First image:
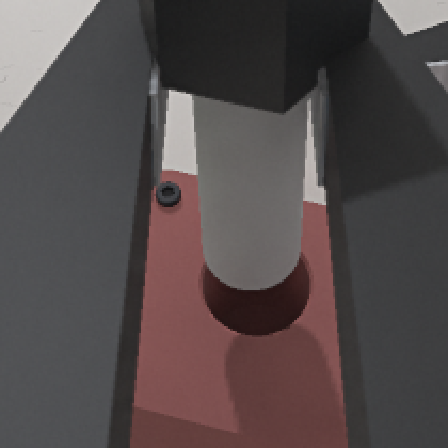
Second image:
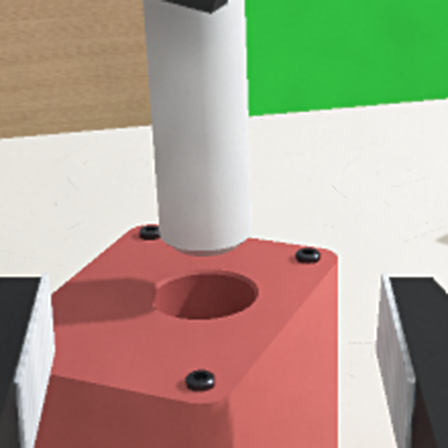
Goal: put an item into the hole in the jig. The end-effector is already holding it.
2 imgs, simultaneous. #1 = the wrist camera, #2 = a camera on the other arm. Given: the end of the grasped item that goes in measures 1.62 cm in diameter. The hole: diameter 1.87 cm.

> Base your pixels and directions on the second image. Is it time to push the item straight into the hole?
No. Move the item 0.9 mm to the left. Then guide it straight in.

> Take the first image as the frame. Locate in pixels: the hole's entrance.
(256, 283)

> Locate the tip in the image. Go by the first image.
(251, 251)

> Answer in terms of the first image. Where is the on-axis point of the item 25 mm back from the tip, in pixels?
(251, 171)

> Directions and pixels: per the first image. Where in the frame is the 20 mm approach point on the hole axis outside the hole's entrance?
(256, 225)

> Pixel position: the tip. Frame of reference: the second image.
(206, 241)

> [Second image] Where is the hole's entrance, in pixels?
(203, 293)

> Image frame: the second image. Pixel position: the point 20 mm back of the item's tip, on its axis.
(200, 133)

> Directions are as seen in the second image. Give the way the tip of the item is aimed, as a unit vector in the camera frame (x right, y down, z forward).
[0.04, 0.89, 0.46]

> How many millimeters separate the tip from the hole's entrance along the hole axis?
9.9 mm

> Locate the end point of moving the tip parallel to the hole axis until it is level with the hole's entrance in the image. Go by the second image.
(208, 291)

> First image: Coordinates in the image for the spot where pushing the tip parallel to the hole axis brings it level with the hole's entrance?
(251, 279)
